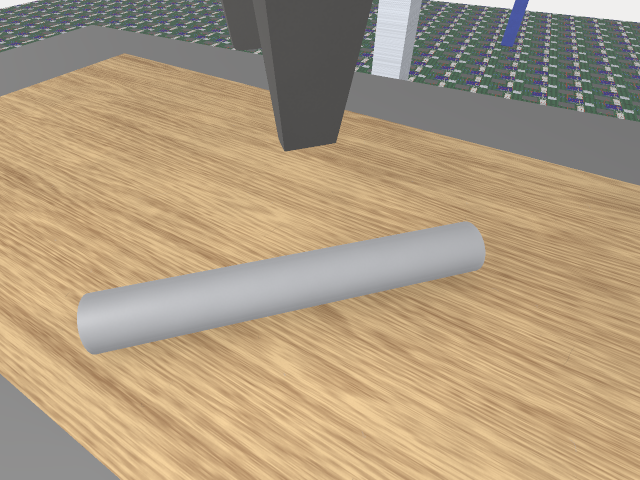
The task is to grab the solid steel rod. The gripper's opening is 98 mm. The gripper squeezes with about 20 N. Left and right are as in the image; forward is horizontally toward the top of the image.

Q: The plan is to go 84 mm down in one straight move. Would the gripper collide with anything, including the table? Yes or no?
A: Yes
